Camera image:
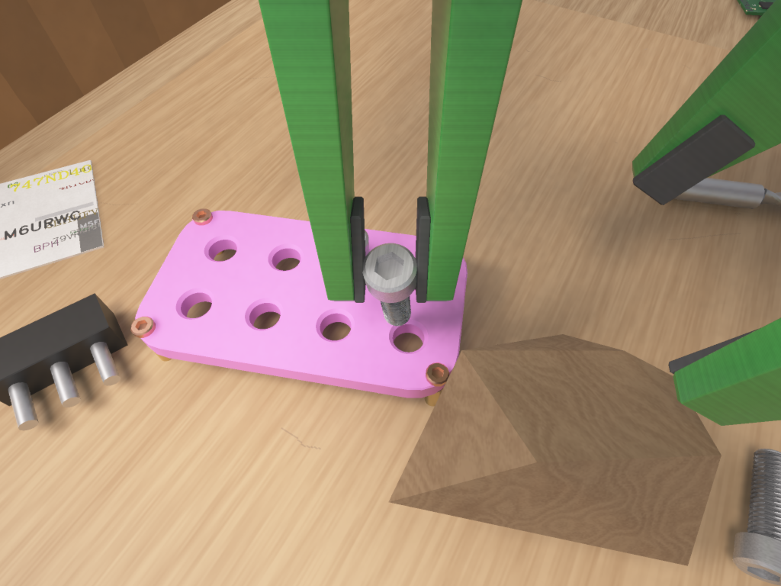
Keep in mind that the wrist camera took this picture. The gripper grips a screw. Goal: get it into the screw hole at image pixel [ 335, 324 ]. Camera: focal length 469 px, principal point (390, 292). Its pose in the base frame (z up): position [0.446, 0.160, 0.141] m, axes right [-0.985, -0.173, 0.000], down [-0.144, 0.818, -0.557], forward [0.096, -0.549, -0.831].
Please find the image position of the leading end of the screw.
(397, 313)
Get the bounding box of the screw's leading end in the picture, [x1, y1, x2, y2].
[384, 301, 410, 326]
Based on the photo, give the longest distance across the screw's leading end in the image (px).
27 px
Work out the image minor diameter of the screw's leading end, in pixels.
25 px
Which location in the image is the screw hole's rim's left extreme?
(319, 326)
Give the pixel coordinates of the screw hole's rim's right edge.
(351, 323)
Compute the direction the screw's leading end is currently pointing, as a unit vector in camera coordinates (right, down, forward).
[0.07, 0.37, 0.92]
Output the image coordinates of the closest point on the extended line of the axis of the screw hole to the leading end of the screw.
(332, 311)
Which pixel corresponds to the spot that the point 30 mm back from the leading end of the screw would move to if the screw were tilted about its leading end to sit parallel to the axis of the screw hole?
(399, 247)
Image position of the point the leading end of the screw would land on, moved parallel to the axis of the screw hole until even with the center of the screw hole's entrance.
(397, 326)
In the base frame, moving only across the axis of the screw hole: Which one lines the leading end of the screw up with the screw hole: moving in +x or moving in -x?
+x
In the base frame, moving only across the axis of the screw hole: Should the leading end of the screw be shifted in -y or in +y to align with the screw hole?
+y
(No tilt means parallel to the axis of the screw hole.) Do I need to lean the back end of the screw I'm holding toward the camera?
No.
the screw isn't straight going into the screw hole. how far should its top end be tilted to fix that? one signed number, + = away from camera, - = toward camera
+11°
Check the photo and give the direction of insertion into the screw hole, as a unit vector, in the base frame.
[0.00, 0.00, -1.00]
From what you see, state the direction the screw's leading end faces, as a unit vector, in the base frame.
[-0.04, -0.21, -0.98]
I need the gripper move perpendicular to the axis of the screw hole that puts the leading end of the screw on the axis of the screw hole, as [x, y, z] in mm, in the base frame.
[18.6, 2.6, 0.0]
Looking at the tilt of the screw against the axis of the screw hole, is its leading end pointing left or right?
Right
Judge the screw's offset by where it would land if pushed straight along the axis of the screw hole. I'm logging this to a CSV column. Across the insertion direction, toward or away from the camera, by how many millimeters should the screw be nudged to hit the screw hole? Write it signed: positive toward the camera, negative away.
-2.6
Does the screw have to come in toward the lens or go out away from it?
out
